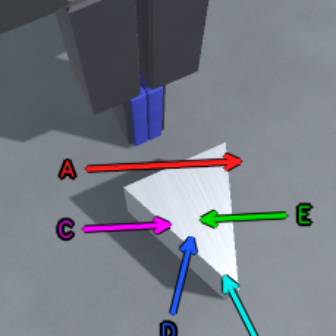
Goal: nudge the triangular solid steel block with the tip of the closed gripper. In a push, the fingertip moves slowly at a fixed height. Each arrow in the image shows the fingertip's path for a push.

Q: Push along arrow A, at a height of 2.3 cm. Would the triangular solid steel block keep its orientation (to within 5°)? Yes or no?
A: No
